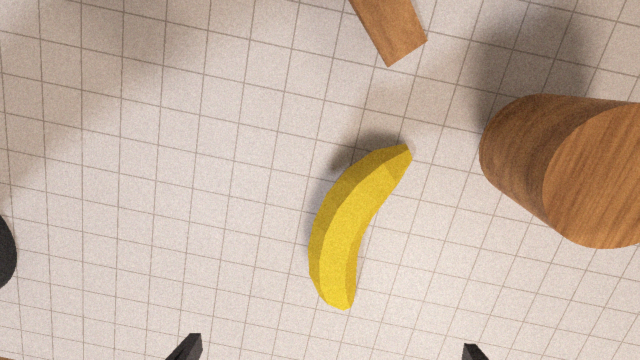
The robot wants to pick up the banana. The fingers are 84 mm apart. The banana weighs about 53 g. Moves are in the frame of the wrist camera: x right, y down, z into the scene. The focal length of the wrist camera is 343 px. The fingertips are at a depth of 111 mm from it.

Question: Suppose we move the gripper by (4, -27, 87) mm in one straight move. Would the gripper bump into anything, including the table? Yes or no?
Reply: No
